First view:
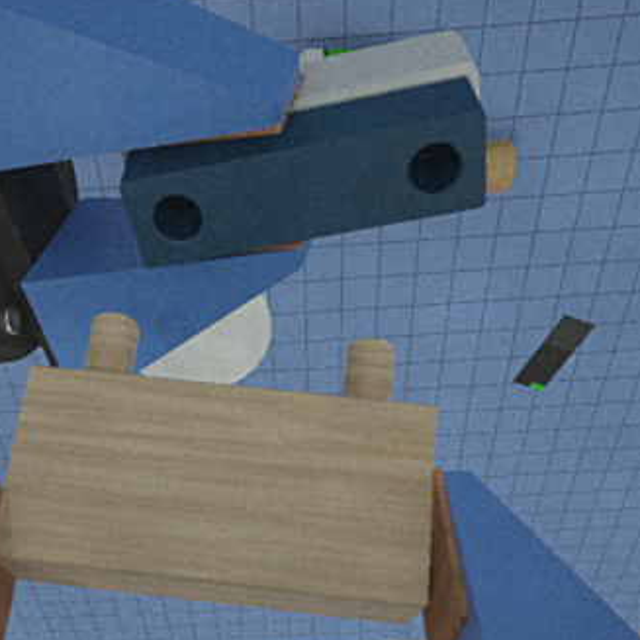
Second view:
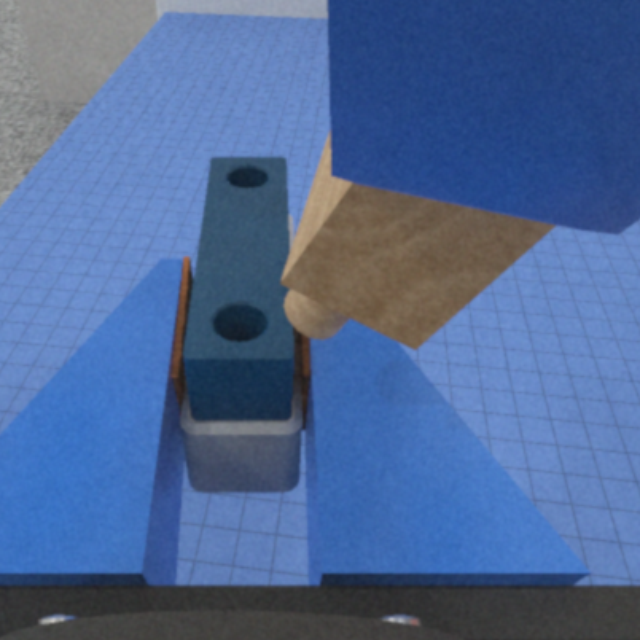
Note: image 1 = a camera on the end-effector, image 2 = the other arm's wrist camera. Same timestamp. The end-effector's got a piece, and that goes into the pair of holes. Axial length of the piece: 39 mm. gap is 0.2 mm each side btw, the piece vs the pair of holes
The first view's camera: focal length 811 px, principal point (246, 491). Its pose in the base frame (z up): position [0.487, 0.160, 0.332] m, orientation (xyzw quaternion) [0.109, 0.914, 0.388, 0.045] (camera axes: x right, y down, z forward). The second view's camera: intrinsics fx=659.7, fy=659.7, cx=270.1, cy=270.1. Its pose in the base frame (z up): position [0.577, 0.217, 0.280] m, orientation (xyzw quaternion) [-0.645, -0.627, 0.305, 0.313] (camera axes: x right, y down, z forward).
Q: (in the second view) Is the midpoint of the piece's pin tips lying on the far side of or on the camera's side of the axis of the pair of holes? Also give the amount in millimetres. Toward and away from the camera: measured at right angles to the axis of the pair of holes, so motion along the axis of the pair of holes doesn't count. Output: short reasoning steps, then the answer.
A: The second view: leading end at (338, 209), pair of holes at (244, 238)
The first view: leading end at (243, 334), pair of holes at (303, 195)
Let g be the gap along the axis, d the offset away from the second view's camera, and s the offset to the right in the second view
s ≈ 13.4 mm
In the second view it looks 3.4 mm out along the axis: 0.81 g + 0.59 d - 0.05 s = 3.4
In the first view it looks -10.4 mm across the axis (right is positive): 1.0 d + 0.05 s = -10.4
Solving: g = 13.1 mm, d = -11.1 mm
Answer: 11.1 mm to the camera's side

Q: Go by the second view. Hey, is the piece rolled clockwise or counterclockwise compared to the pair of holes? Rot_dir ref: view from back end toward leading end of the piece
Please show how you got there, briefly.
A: Across its leading end, its midline runs from (316, 198) to (360, 221)
Matched to the pair of holes, that would run from (315, 201) to (361, 217)
So it's rolled about 12° clockwise
Answer: Clockwise

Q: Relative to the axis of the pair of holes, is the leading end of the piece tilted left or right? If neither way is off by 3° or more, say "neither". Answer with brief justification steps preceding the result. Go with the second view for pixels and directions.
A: Leading end at (338, 209)
10 mm back along its center line: (377, 156)
If it were straight, that would be at (343, 141)
The difference has a component of 33.0 px right
At about 8.24 px/mm, that's 33.0 / 8.24 = 4.0 mm
Its back end leans asin(4.0 / 10) = 24° that way, so its leading end points left
Answer: Left

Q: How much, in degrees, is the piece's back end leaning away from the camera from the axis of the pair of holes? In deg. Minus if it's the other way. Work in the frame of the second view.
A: -11

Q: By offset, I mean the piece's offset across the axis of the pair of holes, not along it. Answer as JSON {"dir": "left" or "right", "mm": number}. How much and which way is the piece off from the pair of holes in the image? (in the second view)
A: {"dir": "right", "mm": 13.4}

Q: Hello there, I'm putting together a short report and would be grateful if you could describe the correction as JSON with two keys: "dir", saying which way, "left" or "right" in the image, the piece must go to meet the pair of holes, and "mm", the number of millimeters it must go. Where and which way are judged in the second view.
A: {"dir": "left", "mm": 13.4}
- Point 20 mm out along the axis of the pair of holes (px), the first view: (308, 268)
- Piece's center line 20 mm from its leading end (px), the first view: (225, 460)
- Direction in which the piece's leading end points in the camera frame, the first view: [0.12, -0.94, 0.31]
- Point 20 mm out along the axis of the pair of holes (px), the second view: (241, 121)
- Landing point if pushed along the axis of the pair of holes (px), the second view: (332, 285)
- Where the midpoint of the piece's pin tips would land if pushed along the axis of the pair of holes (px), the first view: (244, 286)

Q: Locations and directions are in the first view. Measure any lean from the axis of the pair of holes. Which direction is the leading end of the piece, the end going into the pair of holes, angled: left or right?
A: right

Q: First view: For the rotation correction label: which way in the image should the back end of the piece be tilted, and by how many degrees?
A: Right, 7°
